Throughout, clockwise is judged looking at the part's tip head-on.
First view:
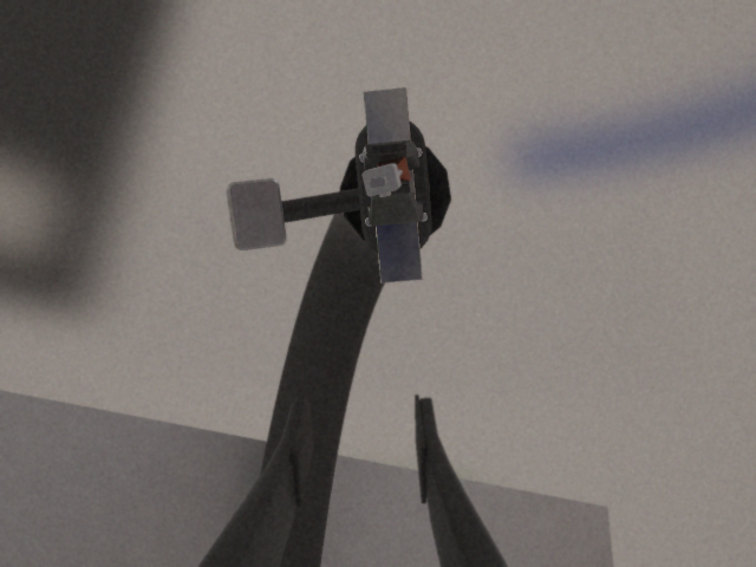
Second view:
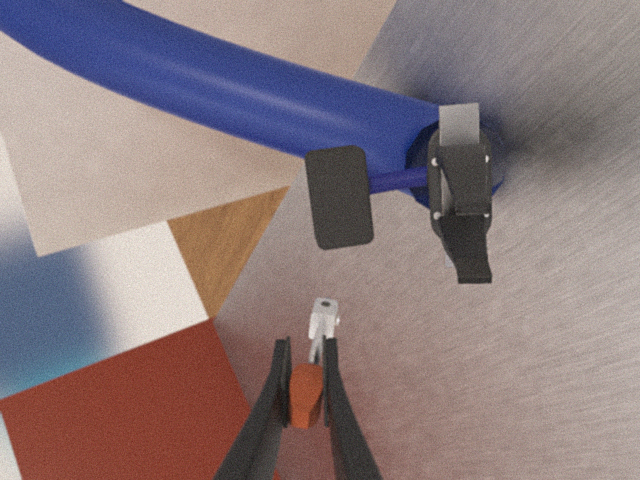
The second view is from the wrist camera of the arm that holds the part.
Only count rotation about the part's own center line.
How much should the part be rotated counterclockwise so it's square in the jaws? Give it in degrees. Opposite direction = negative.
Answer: -8
